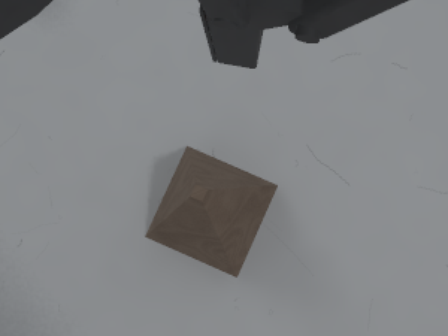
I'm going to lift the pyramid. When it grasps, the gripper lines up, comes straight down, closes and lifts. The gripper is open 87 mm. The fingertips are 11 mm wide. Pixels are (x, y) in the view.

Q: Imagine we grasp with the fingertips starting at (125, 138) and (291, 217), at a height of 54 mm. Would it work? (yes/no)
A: yes
